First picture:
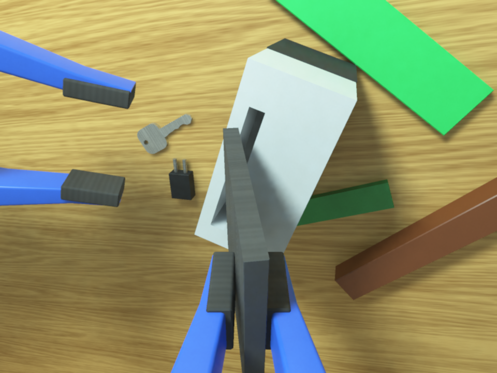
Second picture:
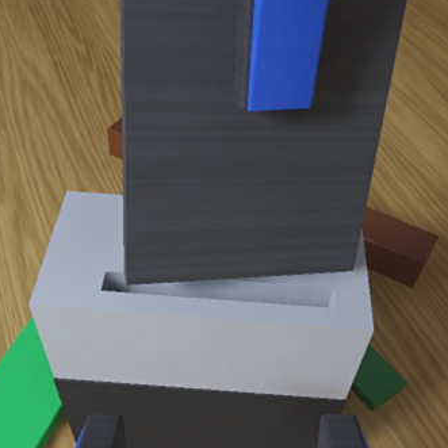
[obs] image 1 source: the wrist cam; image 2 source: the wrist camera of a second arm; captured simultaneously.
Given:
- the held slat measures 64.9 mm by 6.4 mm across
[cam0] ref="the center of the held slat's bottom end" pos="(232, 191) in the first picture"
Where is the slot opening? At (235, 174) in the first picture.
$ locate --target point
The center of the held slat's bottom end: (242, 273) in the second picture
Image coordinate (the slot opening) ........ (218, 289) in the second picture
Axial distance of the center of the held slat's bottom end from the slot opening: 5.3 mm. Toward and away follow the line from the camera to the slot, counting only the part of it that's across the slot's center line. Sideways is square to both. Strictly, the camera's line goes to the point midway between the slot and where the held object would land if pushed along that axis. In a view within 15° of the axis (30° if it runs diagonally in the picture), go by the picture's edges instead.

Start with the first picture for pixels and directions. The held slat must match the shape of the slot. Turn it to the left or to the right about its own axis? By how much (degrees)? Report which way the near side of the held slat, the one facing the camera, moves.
Right, 18°
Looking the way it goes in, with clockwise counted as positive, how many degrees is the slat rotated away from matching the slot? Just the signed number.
-18
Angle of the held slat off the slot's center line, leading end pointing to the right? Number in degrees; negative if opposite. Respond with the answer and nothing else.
-22
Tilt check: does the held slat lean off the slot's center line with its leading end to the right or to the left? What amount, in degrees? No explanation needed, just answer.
Left, 22°
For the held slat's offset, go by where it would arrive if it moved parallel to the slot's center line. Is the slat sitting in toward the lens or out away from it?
out
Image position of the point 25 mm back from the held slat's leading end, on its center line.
(237, 226)
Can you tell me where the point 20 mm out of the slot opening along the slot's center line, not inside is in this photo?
(222, 193)
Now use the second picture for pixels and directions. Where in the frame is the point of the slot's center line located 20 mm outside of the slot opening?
(221, 239)
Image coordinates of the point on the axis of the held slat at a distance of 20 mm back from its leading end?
(249, 204)
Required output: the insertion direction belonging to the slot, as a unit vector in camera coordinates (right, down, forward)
[-0.04, 0.61, 0.79]
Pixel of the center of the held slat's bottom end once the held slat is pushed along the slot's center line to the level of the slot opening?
(241, 285)
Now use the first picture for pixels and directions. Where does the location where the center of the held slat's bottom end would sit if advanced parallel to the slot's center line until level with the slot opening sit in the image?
(235, 187)
